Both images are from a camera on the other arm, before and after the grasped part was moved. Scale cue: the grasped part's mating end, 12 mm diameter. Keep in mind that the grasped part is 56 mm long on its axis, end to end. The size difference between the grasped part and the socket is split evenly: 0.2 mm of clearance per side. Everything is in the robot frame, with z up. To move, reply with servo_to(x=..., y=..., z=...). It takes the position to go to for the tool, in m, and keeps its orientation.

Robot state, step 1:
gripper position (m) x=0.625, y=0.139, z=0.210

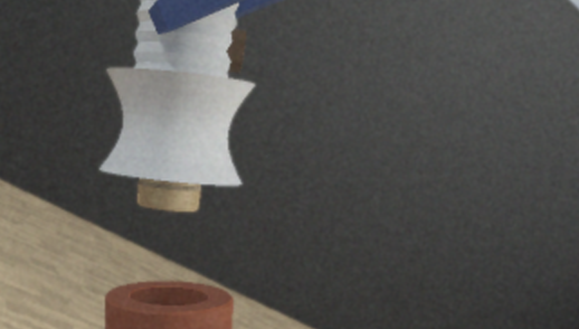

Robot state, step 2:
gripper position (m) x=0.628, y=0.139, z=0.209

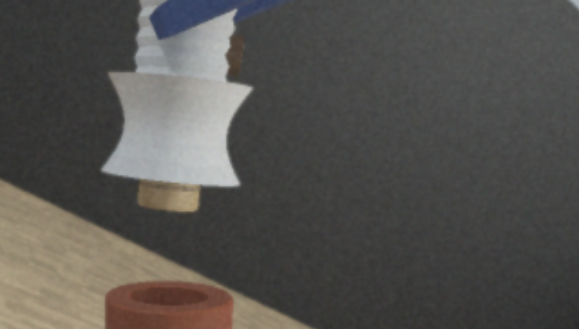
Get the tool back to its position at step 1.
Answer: servo_to(x=0.625, y=0.139, z=0.210)
